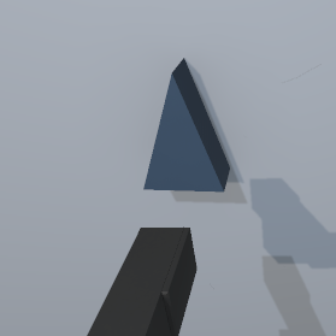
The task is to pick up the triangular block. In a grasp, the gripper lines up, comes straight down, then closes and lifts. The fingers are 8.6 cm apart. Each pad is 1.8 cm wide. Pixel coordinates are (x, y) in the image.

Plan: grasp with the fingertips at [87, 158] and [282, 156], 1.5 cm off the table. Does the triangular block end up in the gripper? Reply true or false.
true
